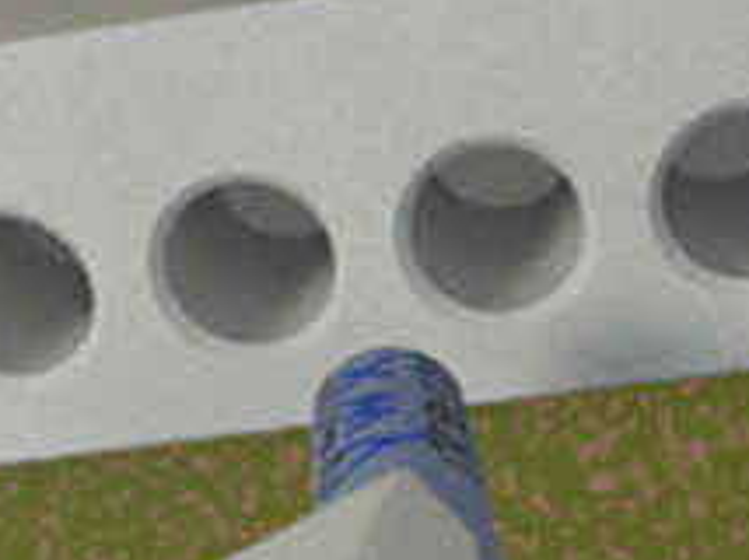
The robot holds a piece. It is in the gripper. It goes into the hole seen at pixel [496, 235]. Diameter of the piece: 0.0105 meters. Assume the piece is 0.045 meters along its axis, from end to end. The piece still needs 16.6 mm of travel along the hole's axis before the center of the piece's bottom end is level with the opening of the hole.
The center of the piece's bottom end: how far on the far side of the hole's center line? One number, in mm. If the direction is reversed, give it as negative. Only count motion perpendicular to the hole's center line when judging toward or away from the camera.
7.8
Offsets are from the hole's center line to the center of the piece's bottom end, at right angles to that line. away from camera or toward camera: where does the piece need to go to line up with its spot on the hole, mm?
toward camera, 7.8 mm
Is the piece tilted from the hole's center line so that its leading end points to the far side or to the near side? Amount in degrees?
near side, 2°
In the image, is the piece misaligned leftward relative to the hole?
Yes
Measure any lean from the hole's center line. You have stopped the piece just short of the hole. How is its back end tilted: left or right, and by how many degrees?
Right, 8°
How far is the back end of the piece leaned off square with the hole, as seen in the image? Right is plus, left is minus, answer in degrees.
8°
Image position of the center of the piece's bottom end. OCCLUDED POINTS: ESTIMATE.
(389, 414)
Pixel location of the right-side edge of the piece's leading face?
(462, 417)
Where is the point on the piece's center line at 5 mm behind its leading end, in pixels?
(394, 449)
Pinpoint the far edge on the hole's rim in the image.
(487, 317)
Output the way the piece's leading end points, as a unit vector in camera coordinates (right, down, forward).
[-0.07, -0.47, 0.88]
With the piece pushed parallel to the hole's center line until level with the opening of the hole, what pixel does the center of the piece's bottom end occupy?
(403, 324)
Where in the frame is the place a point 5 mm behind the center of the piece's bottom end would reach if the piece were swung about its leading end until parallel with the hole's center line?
(384, 445)
